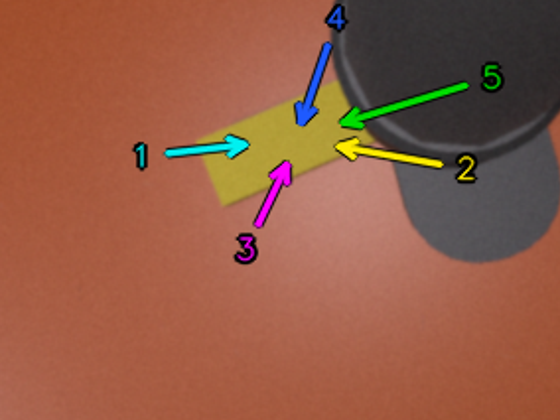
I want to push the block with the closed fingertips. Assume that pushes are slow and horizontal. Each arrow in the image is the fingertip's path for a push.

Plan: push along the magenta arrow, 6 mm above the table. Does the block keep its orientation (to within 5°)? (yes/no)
no
